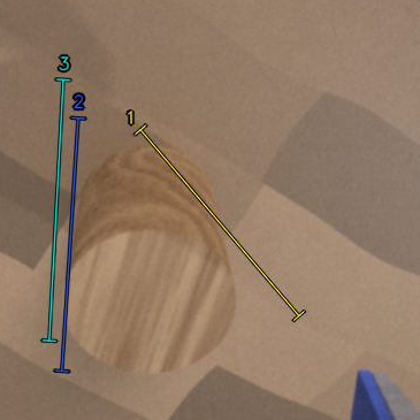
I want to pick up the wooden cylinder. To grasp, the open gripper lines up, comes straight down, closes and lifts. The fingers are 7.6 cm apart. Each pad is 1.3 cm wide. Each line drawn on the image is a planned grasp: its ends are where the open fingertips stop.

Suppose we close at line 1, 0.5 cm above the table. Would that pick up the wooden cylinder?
No
